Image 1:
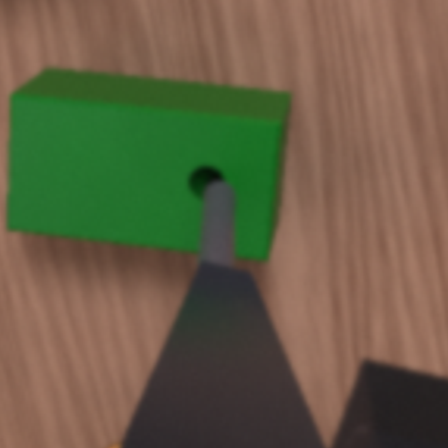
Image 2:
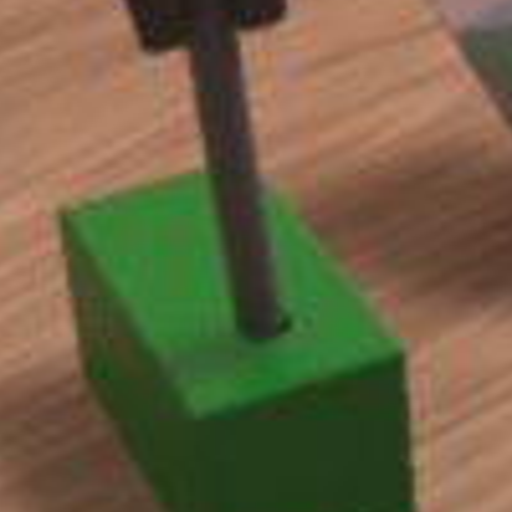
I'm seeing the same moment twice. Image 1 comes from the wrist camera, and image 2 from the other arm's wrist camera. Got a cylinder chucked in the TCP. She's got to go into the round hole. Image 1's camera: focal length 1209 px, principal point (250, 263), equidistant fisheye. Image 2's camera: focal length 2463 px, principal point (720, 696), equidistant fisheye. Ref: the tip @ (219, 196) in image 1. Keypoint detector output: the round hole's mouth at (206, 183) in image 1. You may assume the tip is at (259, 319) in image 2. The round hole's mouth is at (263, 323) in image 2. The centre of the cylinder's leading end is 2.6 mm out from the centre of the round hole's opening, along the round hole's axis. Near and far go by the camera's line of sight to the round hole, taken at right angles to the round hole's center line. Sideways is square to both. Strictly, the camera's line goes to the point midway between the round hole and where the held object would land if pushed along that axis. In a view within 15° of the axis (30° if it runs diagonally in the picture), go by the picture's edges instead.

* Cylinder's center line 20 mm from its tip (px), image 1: (216, 245)
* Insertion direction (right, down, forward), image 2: [-0.03, 0.72, 0.70]
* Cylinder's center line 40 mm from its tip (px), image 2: (209, 29)
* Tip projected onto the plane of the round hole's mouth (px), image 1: (221, 192)
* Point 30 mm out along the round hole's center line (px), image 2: (239, 91)
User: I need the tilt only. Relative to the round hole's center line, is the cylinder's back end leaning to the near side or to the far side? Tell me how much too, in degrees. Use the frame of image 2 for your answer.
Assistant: Near side, 8 degrees
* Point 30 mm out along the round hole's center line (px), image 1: (178, 238)
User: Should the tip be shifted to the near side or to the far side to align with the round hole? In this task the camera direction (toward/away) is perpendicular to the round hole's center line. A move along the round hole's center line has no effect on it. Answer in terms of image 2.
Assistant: Far side
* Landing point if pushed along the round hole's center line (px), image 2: (261, 338)
